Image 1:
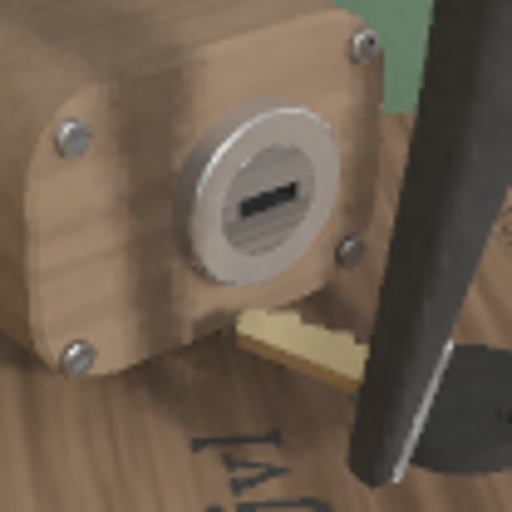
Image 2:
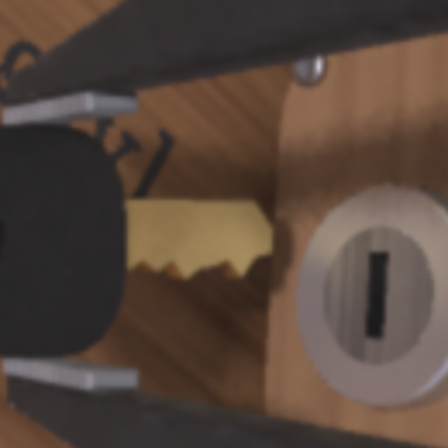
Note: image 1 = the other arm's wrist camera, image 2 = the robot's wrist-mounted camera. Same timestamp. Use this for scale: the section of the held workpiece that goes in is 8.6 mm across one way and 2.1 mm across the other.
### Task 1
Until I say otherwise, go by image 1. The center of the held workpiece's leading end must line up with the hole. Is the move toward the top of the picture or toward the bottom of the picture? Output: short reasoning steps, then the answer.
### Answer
Tip at [246, 319], hole at [268, 199]
Gap along the axis ≈ 3.1 mm
Pushed straight in, it lands at [230, 308]
Its miss has a component of 111.8 px toward the bottom of the picture
Scale that way ≈ 8.17 px/mm
Offset = 111.8 / 8.17 = 13.7 mm
Answer: Up

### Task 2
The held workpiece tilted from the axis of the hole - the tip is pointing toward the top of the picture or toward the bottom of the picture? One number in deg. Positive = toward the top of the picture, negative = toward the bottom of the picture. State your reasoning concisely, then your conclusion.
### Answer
Tip at [246, 319]
30 mm back along its center line: [428, 392]
If it were straight, that would be at [411, 431]
The difference has a component of 42.3 px toward the top of the picture
At about 8.73 px/mm, that's 42.3 / 8.73 = 4.8 mm
Its tail end leans asin(4.8 / 30) = 9° that way, so its tip points toward the bottom of the picture
Answer: -9

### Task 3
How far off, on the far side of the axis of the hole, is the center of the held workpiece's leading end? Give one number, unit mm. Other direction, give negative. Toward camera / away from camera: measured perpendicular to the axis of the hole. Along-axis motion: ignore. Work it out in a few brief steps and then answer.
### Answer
Image 1: tip at [246, 319], hole at [268, 199]
Image 2: tip at [264, 241], hole at [377, 295]
Let g be the gap along the axis, d the offset away from image 1's camera, and s the offset downward in image 1
s ≈ 13.7 mm
In image 1 it looks 5.3 mm out along the axis: 0.75 g + 0.67 d - 0.02 s = 5.3
In image 2 it looks -4.7 mm across the axis (down is positive): 0.78 d - 0.63 s = -4.7
Solving: g = 2.9 mm, d = 5.0 mm
Answer: 5.0

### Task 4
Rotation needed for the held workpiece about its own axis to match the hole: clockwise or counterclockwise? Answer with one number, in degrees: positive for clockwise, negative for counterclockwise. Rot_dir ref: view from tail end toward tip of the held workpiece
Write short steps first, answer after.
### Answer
Across its tip, its midline runs from [245, 311] to [246, 326]
Matched to the hole, that would run from [245, 311] to [246, 326]
So it's rolled about 0°
Answer: 0
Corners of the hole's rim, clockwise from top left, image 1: [239, 201], [298, 180], [297, 198], [238, 220]
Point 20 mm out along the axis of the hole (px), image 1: [378, 268]
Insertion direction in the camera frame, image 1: [-0.68, -0.46, 0.58]
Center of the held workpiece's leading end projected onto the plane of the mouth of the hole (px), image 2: [285, 243]

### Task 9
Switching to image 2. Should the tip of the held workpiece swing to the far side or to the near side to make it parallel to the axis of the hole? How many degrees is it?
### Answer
Near side, 8 deg

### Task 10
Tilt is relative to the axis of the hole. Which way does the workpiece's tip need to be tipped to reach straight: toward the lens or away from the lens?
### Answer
Toward the lens, by 8°.

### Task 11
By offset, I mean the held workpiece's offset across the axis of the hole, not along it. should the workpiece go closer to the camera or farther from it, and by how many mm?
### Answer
closer to the camera, 13.8 mm

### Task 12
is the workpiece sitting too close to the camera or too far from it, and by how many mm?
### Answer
too far from the camera, 13.8 mm

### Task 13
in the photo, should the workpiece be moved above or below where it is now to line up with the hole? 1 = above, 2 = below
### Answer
2
